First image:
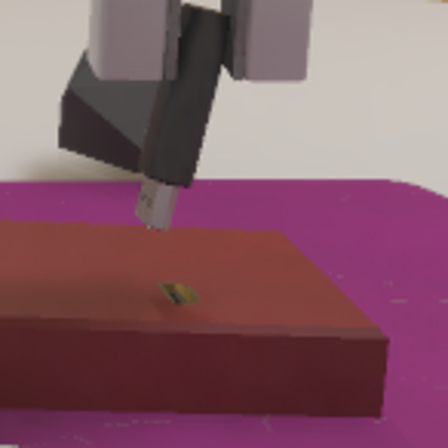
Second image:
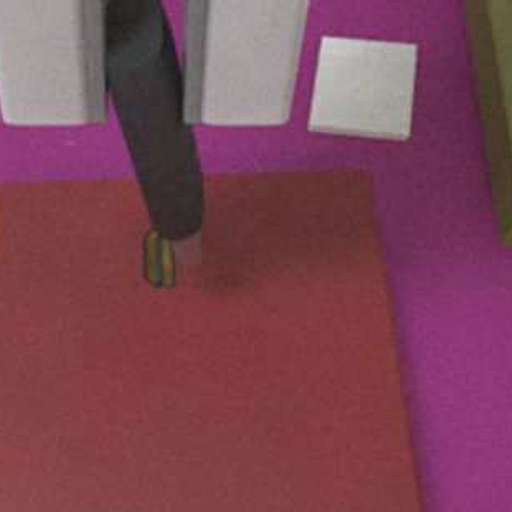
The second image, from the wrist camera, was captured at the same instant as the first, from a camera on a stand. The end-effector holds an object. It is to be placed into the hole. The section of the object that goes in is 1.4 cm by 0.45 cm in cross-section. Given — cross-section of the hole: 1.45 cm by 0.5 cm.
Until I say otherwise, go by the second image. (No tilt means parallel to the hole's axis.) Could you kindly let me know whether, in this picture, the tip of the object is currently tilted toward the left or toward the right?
The tip is tilted toward the right.
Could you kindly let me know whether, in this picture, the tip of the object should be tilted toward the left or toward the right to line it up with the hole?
The tip should be tilted toward the left.
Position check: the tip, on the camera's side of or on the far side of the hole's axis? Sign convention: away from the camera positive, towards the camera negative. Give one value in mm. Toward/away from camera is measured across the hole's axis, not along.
-5.5
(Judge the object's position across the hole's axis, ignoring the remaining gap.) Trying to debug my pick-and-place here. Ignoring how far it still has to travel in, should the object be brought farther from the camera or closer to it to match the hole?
Farther
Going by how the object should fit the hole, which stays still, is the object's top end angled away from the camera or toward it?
The top end is angled 3 degrees toward the camera.
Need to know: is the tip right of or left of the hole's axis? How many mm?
Right, 5.6 mm
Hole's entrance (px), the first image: (180, 293)
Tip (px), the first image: (152, 223)
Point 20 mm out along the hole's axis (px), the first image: (189, 190)
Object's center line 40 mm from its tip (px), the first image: (203, 21)
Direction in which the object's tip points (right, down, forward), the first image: [-0.25, 0.97, 0.04]
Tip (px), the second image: (187, 234)
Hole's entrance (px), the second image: (158, 256)
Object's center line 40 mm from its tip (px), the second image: (136, 43)
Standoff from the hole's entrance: 12.1 mm
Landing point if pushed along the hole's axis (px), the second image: (187, 277)
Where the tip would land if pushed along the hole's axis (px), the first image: (147, 285)
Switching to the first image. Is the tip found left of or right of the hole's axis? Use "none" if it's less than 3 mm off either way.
Left
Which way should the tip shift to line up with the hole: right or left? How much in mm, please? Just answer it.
Right, 6.6 mm
